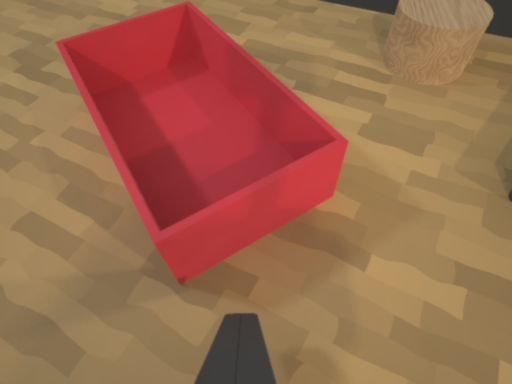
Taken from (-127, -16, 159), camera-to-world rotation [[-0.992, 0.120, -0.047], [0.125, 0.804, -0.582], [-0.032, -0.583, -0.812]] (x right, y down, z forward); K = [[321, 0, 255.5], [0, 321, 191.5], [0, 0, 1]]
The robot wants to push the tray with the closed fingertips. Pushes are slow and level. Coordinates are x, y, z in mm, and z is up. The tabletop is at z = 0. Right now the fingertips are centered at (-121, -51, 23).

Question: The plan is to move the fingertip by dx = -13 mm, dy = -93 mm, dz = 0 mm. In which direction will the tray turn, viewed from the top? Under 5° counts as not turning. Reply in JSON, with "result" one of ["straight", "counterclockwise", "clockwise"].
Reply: {"result": "counterclockwise"}

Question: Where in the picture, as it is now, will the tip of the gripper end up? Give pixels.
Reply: (248, 148)

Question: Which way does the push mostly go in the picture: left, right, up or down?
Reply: up
